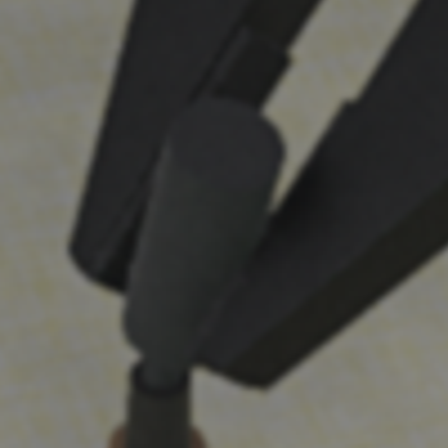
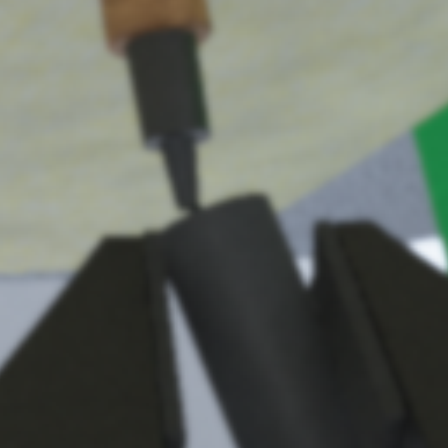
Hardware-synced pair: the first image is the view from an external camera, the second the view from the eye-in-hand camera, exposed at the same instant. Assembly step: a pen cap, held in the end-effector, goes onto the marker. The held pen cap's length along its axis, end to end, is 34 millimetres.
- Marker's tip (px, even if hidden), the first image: [162, 327]
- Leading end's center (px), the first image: [175, 327]
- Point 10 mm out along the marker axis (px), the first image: [164, 267]
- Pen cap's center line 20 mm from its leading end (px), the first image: [204, 224]
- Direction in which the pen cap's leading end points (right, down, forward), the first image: [-0.23, 0.59, 0.78]
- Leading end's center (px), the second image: [210, 217]
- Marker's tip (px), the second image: [188, 209]
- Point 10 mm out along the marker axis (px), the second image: [203, 293]
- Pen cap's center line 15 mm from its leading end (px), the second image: [260, 337]
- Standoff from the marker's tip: 1 mm
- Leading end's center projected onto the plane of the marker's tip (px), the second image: [208, 205]
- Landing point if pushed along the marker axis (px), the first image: [175, 336]
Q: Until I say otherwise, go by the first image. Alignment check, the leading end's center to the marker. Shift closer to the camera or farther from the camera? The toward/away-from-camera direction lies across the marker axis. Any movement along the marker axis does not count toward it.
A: Farther
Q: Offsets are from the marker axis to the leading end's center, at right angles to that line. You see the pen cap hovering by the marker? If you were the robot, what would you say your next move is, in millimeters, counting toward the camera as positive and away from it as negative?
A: -1 mm
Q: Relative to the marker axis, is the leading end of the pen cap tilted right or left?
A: Left
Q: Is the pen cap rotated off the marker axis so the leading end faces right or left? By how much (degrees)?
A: 8.3 degrees left
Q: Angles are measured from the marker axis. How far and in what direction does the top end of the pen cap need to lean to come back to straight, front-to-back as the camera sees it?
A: 7.9° away from the camera
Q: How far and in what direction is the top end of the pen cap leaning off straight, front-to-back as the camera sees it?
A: 7.9° toward the camera
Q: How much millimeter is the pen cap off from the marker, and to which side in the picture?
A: 2 mm to the right
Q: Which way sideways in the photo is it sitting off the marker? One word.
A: right
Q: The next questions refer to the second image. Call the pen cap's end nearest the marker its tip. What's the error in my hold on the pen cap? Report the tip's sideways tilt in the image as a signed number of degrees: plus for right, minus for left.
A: -11.4°
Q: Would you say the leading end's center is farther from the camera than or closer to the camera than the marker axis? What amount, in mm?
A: 0 mm
